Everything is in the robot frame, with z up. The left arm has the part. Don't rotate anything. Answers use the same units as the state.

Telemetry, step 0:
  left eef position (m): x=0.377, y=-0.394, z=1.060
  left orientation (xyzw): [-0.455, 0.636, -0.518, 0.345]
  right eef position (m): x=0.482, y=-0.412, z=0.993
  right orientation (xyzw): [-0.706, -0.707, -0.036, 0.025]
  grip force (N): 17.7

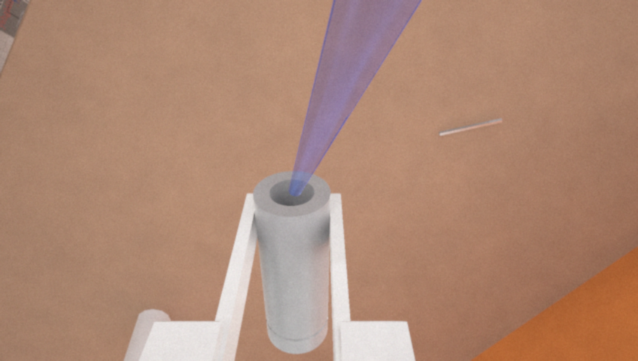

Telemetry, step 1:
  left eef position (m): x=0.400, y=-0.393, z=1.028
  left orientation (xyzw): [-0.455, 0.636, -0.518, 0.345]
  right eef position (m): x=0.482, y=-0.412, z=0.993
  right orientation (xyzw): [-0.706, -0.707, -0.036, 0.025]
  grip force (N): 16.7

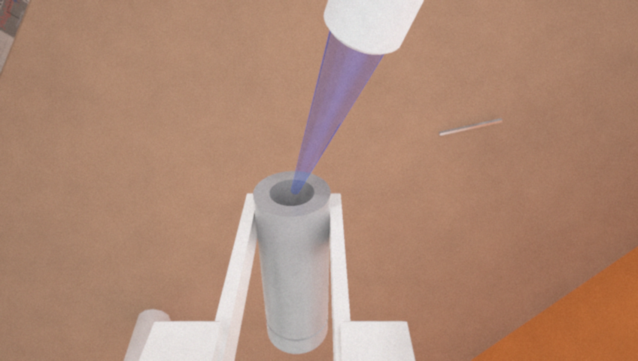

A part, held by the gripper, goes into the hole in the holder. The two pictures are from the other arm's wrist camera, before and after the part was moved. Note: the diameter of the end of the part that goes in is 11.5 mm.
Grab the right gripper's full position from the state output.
x=0.482, y=-0.412, z=0.993
